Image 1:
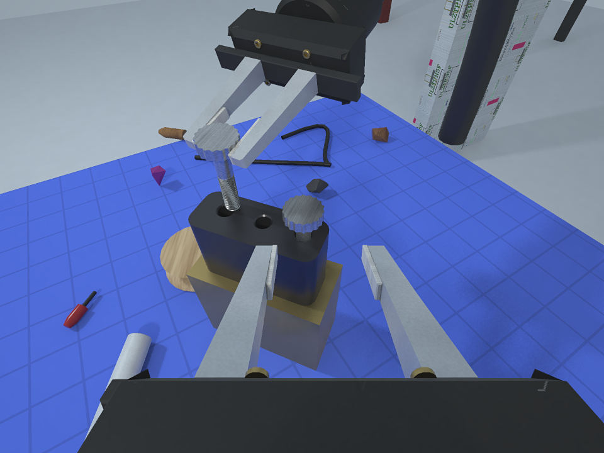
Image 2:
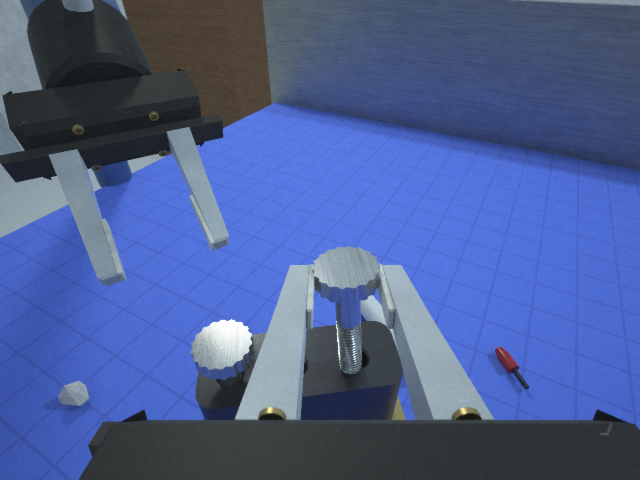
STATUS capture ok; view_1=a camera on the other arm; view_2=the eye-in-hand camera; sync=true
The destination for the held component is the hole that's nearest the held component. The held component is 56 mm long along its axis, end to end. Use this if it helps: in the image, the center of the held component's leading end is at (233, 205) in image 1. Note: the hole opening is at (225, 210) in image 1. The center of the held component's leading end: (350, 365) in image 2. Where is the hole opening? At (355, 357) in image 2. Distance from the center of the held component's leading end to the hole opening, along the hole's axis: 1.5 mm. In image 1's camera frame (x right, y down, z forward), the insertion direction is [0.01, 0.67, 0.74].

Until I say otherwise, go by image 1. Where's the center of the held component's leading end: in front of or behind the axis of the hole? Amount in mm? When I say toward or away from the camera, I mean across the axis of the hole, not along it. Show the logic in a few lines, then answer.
Image 1: tip at (233, 205), hole at (225, 210)
Image 2: tip at (350, 365), hole at (355, 357)
Let g be the gap along the axis, d the offset away from image 1's camera, and s the offset to the right in image 1
s ≈ 5.4 mm
In image 1 it looks 1.8 mm out along the axis: 0.73 g + 0.69 d - 0.01 s = 1.8
In image 2 it looks -3.4 mm out along the axis: 0.57 g - 0.45 d - 0.69 s = -3.4
Solving: g = 1.5 mm, d = 1.1 mm
Answer: behind, 1.1 mm
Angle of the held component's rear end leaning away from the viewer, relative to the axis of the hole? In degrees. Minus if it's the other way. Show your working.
If it were straight, the held component would be seen about 47° from end-on
It's seen about 42° from end-on
Its rear end leans 47 - 42 = 5° toward the viewer, so its tip points away from the viewer
Answer: -5
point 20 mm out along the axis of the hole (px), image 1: (219, 187)
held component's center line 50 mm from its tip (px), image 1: (218, 145)
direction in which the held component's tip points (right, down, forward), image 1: [-0.02, 0.60, 0.80]
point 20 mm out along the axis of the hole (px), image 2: (358, 329)
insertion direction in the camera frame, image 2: [0.00, 0.78, 0.62]
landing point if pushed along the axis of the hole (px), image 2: (350, 367)
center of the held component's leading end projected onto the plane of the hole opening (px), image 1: (233, 207)
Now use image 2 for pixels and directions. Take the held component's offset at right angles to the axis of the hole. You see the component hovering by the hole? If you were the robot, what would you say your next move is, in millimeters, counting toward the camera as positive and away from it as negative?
-5.1 mm
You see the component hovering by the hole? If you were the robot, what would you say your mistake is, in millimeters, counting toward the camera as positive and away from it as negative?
+5.1 mm
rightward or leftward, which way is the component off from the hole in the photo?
leftward
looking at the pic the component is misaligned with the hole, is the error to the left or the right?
to the left
